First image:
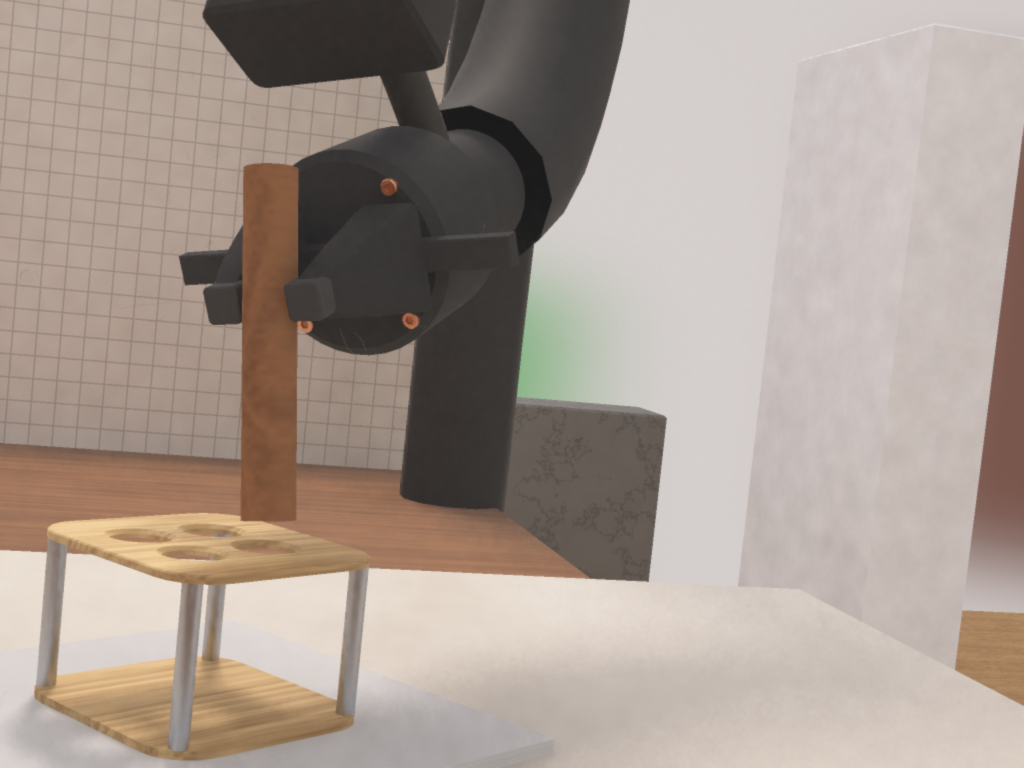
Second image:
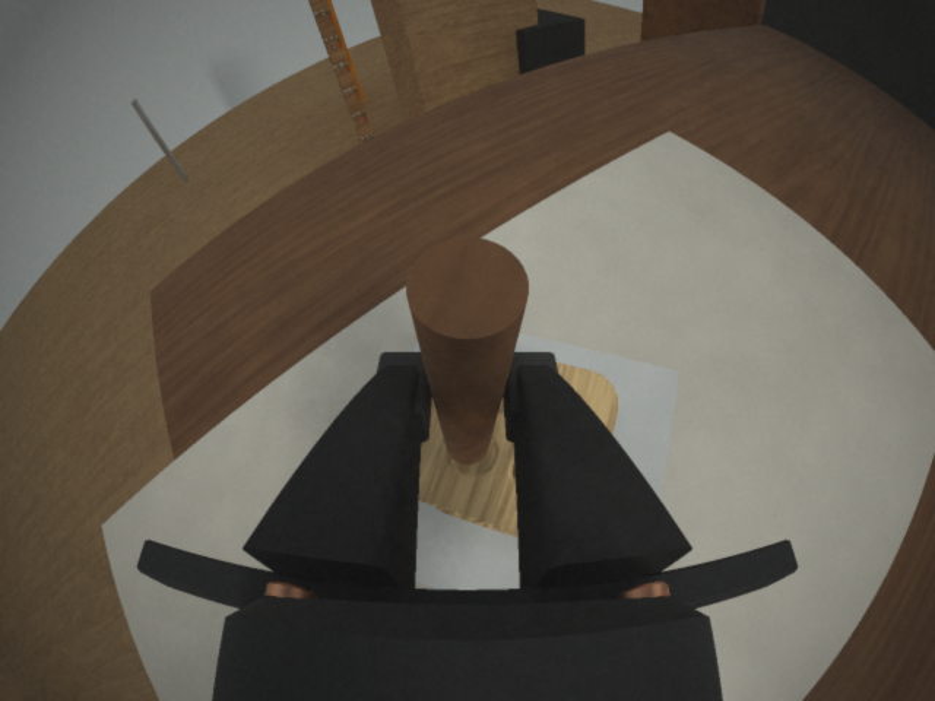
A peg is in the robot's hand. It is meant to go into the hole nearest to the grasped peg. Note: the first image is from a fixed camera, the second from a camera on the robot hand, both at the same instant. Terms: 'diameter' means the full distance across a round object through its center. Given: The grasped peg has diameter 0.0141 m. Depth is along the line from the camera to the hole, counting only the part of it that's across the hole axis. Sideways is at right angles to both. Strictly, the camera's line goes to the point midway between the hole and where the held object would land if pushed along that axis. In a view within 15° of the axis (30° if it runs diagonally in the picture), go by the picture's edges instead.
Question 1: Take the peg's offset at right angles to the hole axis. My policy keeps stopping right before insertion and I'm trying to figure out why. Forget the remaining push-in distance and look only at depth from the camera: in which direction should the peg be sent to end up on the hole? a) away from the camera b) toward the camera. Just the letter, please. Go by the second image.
b
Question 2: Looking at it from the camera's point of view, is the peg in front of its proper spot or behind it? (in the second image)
behind
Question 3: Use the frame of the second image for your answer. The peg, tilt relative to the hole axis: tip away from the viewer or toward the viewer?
away
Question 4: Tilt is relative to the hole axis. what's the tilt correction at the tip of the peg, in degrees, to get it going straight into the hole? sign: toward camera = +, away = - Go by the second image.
+8°
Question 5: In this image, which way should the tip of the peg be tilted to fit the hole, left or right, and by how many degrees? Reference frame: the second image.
Right, 5 degrees
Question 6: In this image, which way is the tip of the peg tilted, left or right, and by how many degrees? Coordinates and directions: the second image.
Left, 5 degrees
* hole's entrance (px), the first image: (265, 546)
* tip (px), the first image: (268, 520)
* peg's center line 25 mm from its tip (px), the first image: (269, 422)
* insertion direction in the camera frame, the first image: [-0.10, 0.99, 0.07]
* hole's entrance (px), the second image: (472, 451)
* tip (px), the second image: (467, 443)
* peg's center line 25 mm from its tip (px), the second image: (467, 425)
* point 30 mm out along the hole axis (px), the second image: (457, 424)
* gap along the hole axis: 7.0 mm
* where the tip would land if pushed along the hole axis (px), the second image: (470, 449)
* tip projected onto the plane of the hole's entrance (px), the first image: (266, 547)
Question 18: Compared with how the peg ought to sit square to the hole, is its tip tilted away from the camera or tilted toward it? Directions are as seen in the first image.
Toward it
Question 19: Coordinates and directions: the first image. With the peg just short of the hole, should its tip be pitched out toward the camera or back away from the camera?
Back away from the camera
